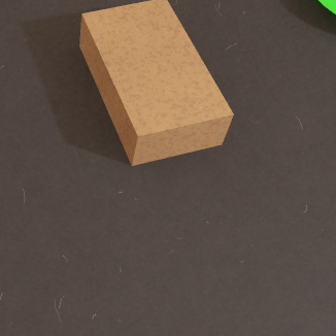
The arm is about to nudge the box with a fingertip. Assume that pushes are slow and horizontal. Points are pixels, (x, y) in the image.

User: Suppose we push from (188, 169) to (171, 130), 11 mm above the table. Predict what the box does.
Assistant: It slides along with almost no turn.
